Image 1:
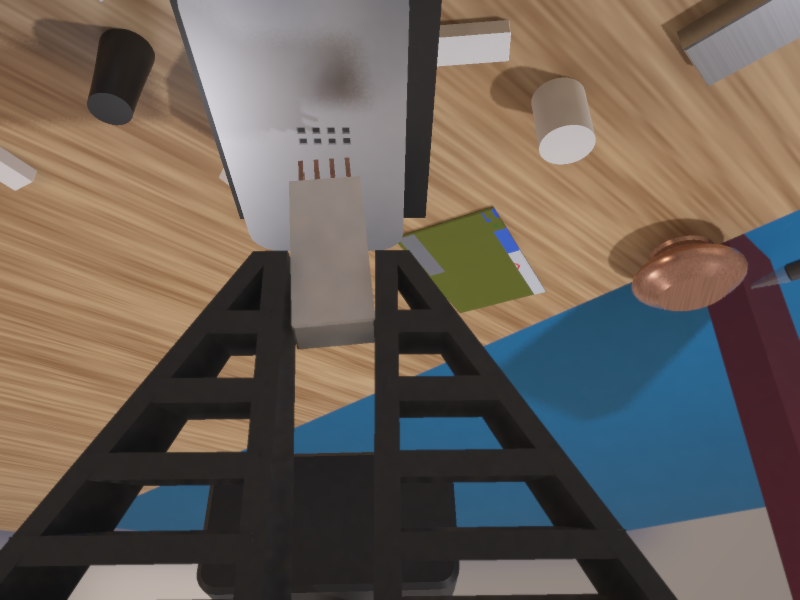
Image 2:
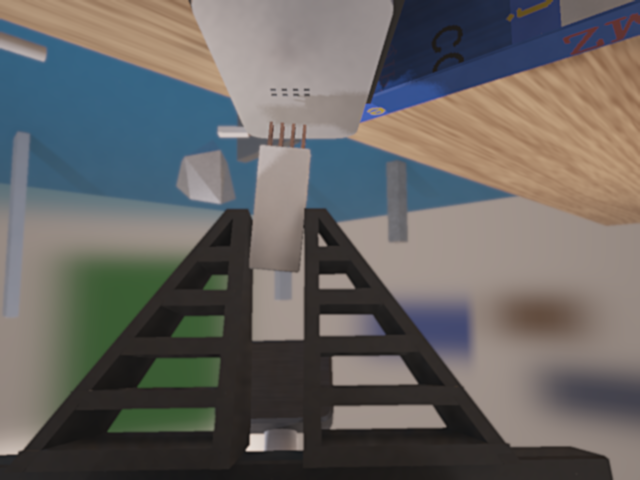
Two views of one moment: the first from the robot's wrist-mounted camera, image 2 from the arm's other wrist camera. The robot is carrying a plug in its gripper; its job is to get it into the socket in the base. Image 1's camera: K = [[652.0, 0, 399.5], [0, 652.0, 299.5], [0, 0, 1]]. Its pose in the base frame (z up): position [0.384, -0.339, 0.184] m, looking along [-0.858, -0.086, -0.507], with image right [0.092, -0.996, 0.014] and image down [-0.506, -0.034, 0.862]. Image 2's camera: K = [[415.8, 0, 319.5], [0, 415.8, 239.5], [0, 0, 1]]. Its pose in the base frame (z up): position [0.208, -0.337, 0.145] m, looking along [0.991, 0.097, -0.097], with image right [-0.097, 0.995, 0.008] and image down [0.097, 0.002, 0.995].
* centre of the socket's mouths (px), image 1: (324, 136)
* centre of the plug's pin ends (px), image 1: (324, 166)
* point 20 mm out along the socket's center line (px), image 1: (318, 229)
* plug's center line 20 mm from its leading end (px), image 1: (330, 259)
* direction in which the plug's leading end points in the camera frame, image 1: [-0.11, -0.81, 0.58]
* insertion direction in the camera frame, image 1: [-0.01, -0.86, 0.51]
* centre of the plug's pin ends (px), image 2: (288, 125)
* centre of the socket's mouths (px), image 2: (290, 92)
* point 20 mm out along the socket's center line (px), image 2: (290, 177)
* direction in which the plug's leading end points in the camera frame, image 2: [0.09, -1.00, 0.01]
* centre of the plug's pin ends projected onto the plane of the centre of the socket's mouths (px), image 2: (288, 93)
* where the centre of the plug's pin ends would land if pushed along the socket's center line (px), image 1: (326, 133)
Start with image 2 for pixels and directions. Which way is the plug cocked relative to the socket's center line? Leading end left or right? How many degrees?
5° right
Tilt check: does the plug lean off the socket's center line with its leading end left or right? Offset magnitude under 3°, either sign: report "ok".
right
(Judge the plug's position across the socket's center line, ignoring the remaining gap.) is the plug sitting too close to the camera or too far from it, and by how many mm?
too far from the camera, 0.6 mm
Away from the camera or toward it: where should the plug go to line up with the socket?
Toward it
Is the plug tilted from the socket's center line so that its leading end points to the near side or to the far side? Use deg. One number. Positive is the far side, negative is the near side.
-5
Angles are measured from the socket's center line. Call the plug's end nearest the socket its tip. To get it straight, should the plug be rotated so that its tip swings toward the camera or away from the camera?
Away from the camera
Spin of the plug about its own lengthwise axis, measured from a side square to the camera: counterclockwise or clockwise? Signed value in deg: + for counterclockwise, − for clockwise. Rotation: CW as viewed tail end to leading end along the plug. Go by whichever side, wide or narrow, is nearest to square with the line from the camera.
5
